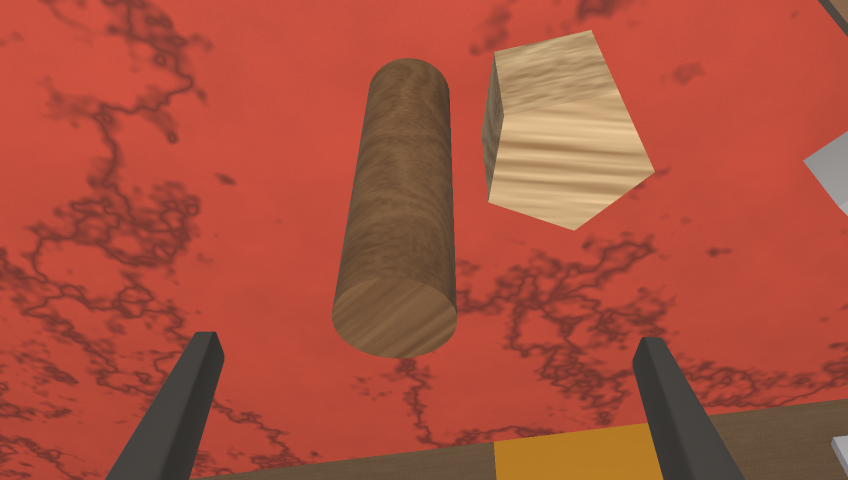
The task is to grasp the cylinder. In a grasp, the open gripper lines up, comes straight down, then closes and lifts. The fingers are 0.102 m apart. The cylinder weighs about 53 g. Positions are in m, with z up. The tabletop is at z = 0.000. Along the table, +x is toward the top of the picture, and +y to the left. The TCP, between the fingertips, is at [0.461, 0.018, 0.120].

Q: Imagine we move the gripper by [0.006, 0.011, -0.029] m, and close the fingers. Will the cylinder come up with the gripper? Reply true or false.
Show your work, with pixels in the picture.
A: Open fingertips: [205, 245] and [576, 250]
Their height above the table: 0.091 m
Way in: clear.
The fingers overlap it by 0.022 m from their tips.
Width at the pads: 0.031 m
Once gripped, the pads press on it head-on.
Weight: about 53 g
Center of mass: [403, 184], 0.005 m horizontally from the middle of where it's gripped
The pads can hold that.
Answer: true
